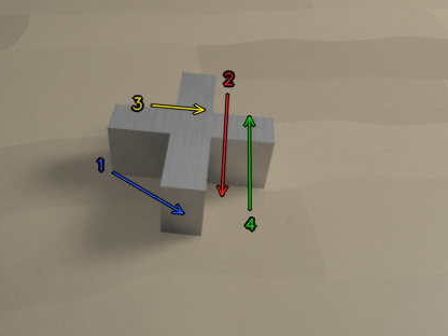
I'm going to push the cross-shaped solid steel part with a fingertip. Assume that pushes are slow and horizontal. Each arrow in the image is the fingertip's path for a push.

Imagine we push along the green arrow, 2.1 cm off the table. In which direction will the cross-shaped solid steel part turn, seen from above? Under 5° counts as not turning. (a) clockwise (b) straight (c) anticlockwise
c
